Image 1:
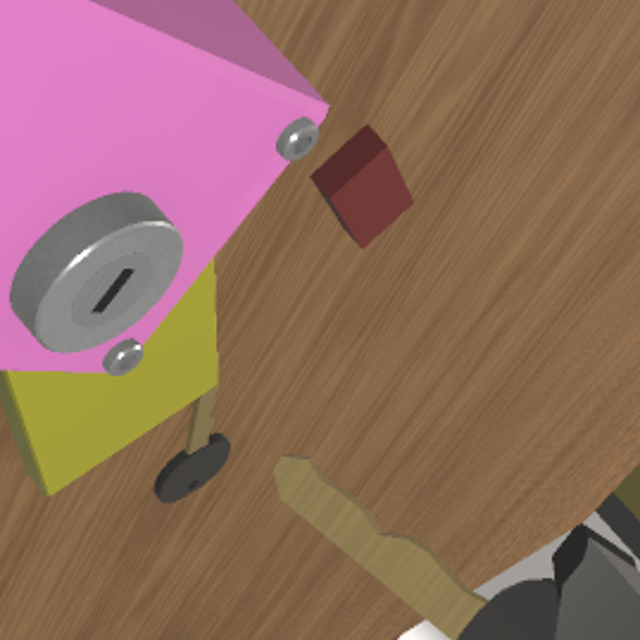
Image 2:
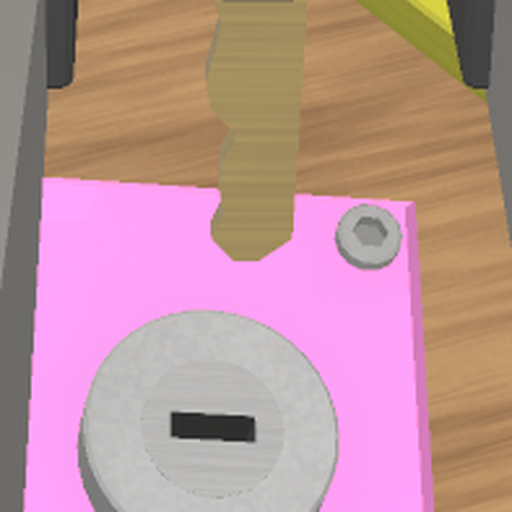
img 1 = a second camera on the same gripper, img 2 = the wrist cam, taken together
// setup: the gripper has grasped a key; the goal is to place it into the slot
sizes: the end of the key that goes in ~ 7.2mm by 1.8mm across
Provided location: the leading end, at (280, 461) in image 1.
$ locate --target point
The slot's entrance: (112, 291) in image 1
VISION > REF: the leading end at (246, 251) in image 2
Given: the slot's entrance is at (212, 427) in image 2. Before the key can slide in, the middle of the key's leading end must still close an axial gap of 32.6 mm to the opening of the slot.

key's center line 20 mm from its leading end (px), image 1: (398, 559)
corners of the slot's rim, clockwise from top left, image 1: (124, 268), (135, 269), (101, 313), (90, 312)
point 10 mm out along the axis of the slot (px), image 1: (159, 345)
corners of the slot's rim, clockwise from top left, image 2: (169, 411), (255, 416), (255, 442), (169, 437)
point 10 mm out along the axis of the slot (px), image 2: (228, 380)
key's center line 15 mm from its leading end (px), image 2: (250, 135)
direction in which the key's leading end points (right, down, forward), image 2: [0.00, 0.71, 0.70]
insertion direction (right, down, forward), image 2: [-0.12, 0.60, 0.79]
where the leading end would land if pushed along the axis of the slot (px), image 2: (193, 417)
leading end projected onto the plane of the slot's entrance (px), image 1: (124, 281)
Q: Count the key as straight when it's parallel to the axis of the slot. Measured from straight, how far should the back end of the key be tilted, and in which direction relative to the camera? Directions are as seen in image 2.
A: 5°, toward the camera
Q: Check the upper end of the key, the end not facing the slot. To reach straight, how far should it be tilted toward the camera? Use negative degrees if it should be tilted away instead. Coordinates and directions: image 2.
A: 5°
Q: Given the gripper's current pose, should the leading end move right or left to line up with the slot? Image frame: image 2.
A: right
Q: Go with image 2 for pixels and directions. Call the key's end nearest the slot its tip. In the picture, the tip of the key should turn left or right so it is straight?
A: left
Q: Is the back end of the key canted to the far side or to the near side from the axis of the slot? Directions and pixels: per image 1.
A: far side
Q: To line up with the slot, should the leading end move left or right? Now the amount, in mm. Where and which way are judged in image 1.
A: 2.0 mm left
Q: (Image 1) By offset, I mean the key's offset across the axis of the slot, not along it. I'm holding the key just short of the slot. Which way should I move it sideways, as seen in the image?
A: Left.
